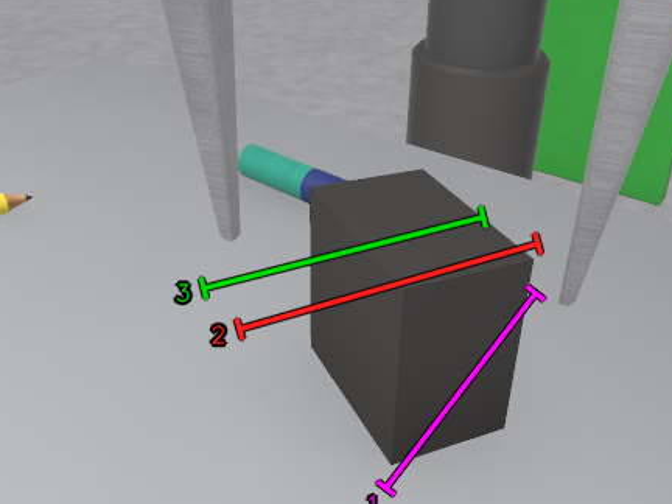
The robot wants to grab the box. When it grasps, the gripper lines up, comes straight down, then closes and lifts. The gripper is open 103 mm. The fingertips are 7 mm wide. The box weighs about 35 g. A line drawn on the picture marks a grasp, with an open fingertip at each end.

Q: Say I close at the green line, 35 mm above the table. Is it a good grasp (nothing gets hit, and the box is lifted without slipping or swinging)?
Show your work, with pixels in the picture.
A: Open fingertips: (203, 288) and (483, 217)
Way in: clear.
The fingers overlap it by 25 mm from their tips.
Width at the pads: 37 mm
Once gripped, the pads press on it head-on.
Weight: about 35 g
Center of mass: (407, 308), 30 mm horizontally from the middle of where it's gripped
The pads can hold that.
Answer: Yes
